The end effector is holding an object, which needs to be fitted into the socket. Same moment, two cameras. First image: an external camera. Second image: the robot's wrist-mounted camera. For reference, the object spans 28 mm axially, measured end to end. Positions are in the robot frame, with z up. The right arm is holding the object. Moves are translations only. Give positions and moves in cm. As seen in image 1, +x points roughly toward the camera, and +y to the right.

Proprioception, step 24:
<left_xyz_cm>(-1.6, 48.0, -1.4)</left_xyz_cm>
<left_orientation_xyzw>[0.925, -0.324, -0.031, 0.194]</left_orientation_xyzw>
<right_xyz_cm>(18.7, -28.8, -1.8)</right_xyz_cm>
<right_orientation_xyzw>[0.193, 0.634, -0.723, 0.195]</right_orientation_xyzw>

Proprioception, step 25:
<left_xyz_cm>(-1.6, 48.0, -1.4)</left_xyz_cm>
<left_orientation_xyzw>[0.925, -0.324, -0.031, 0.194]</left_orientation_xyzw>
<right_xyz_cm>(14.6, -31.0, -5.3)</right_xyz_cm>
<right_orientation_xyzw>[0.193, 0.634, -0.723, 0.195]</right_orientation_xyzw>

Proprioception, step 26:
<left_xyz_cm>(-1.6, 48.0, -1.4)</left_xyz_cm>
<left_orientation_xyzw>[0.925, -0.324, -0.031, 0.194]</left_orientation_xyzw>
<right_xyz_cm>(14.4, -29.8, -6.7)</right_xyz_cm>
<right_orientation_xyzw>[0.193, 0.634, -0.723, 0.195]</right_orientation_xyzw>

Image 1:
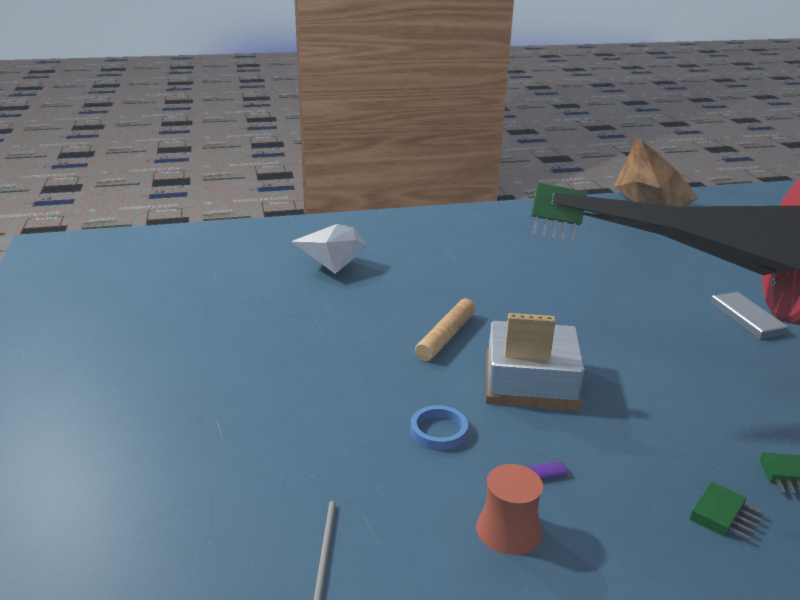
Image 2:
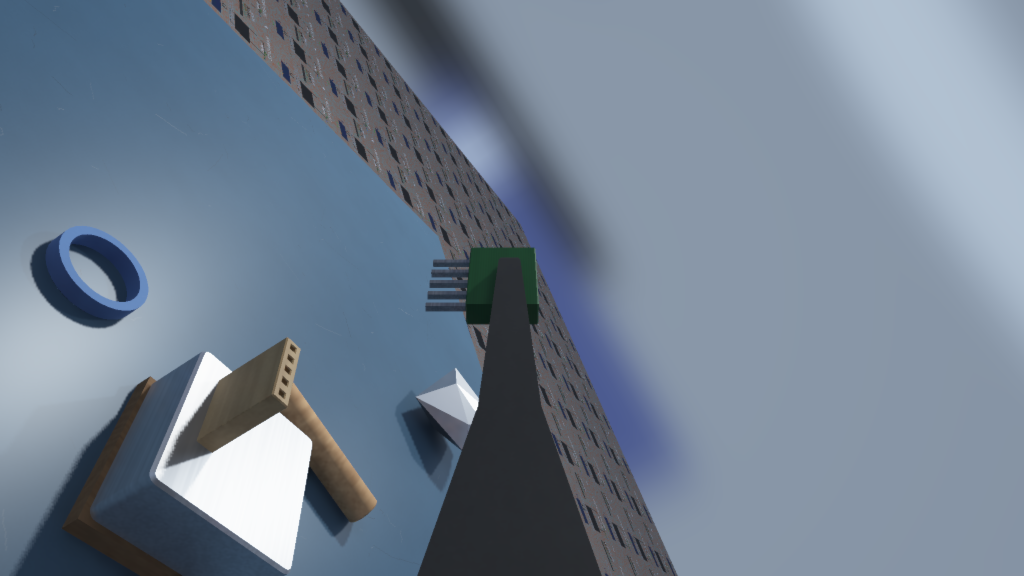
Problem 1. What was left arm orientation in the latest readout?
[0.925, -0.324, -0.031, 0.194]
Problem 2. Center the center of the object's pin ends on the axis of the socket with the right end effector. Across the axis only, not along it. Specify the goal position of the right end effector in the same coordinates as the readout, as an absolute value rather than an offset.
(14.2, -30.4, -6.7)
